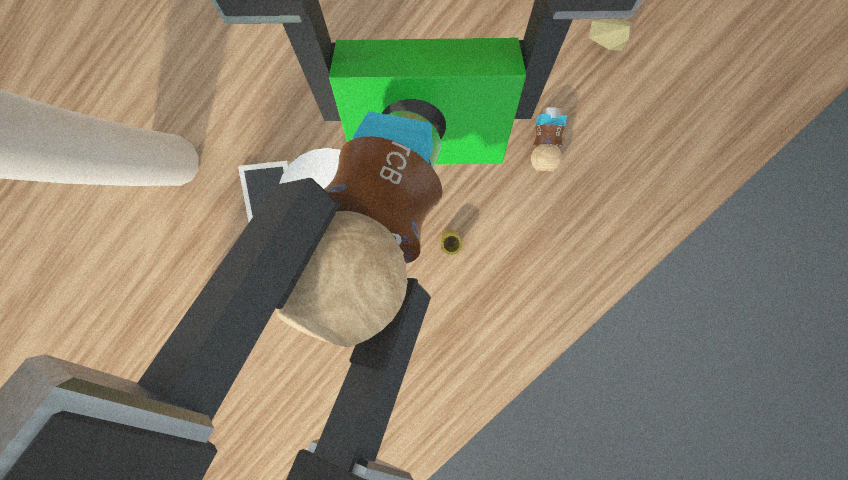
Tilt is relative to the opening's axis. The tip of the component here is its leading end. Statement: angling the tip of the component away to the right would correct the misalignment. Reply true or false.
false

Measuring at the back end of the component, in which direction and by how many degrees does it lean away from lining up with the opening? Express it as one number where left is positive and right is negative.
+18°

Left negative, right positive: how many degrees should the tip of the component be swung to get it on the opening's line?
-18°

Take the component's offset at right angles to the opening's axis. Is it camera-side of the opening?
Yes.

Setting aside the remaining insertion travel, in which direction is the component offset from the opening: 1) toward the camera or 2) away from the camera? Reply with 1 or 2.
1

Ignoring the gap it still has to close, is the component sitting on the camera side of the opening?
Yes
